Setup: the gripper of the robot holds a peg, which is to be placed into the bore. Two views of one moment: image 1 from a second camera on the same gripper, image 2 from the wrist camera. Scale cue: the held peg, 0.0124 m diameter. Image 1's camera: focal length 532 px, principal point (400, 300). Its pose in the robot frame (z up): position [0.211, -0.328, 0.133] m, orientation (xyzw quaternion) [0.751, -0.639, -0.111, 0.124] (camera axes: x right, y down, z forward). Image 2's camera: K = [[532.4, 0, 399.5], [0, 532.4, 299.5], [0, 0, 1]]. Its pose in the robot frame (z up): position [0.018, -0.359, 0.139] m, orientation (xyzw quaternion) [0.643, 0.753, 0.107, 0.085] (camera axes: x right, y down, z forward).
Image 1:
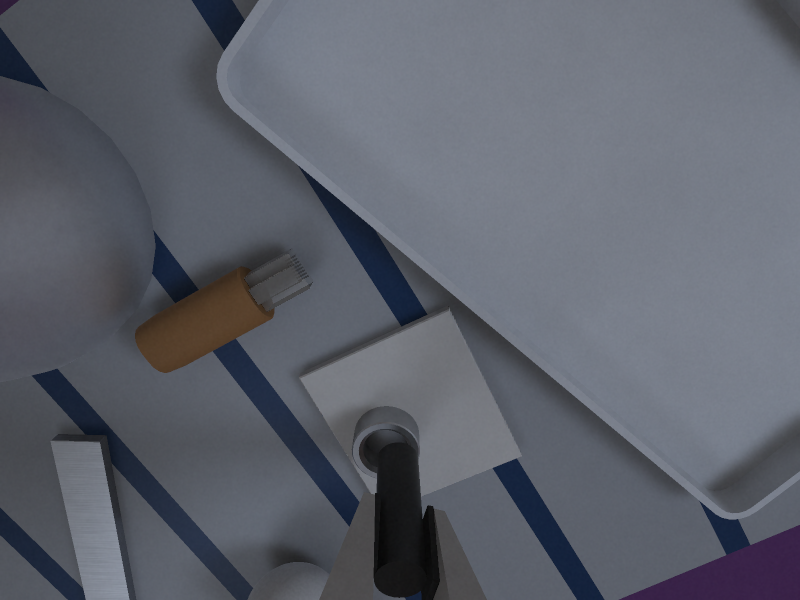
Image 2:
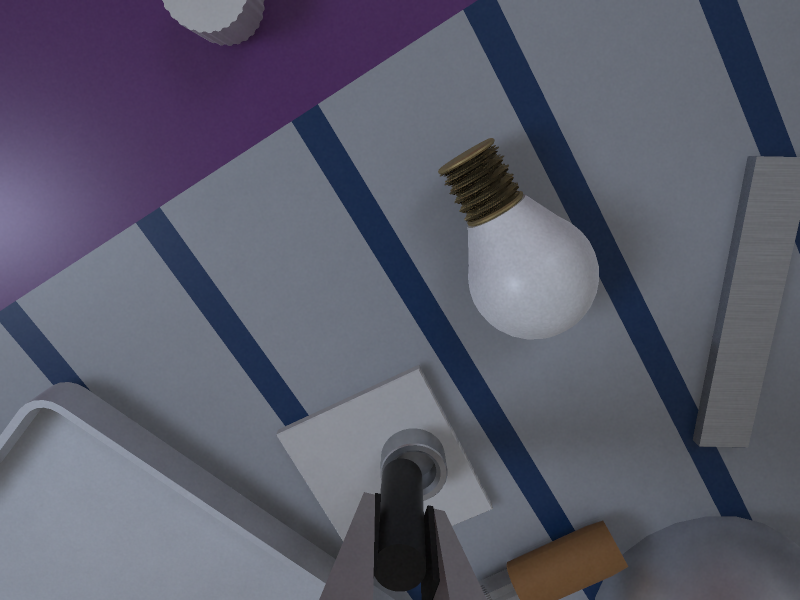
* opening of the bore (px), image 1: (385, 452)
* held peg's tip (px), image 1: (397, 458)
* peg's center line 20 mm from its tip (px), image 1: (398, 509)
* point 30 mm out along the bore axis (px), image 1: (381, 522)
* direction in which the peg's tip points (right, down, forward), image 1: [-0.02, -0.41, 0.91]
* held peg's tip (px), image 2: (402, 477)
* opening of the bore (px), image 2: (413, 474)
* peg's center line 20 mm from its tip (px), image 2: (401, 514)
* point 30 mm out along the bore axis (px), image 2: (417, 541)
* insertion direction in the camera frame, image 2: [-0.01, -0.27, 0.96]
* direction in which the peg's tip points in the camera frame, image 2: [0.02, -0.18, 0.98]
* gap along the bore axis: 2.5 mm
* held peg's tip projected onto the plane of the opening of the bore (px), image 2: (402, 472)
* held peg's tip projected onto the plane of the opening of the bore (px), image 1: (397, 453)
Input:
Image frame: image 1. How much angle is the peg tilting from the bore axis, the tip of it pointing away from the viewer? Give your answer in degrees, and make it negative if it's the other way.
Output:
-5
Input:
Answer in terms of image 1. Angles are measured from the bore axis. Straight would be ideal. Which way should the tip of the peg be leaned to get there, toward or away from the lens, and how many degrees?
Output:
Away from the lens, 5°
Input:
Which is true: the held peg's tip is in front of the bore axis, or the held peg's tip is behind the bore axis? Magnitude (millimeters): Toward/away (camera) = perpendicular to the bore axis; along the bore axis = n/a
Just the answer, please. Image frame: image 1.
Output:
behind, 0.4 mm
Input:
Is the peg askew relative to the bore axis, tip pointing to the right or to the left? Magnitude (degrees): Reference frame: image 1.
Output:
left, 2°
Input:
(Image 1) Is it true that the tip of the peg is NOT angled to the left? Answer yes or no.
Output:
no
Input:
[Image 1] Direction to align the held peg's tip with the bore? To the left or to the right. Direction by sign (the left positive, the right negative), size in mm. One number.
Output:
3.8
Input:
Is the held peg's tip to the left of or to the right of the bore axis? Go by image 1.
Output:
right
